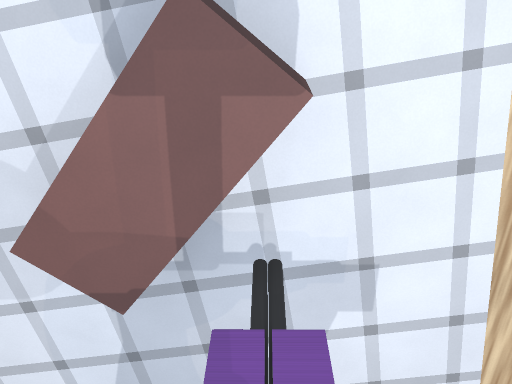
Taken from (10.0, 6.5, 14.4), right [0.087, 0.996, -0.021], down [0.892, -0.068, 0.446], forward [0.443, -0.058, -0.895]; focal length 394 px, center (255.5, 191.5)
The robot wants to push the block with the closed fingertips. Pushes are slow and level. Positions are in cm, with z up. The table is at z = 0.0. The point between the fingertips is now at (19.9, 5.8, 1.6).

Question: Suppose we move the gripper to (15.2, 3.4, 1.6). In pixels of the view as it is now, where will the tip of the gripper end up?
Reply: (191, 167)

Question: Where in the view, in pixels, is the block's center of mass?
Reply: (154, 167)

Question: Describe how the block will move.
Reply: It slides, and turns counterclockwise by about 20° (seen from above).
